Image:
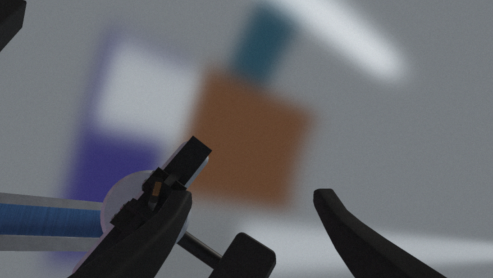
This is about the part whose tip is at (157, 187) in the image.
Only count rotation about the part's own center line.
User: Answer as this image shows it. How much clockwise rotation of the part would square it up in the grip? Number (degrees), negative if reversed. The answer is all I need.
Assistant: 24.3
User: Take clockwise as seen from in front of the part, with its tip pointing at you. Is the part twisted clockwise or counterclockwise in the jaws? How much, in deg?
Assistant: Counterclockwise, 24.3°
